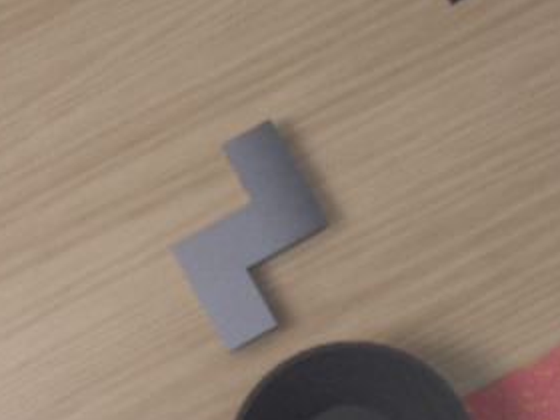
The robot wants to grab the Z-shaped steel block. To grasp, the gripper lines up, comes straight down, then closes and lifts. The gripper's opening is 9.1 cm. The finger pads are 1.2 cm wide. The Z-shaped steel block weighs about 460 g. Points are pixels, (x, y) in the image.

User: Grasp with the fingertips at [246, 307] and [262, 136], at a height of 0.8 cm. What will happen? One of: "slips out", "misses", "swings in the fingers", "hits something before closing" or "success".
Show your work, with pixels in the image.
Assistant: Way in: a finger hits the Z-shaped steel block at [242, 307].
Answer: hits something before closing
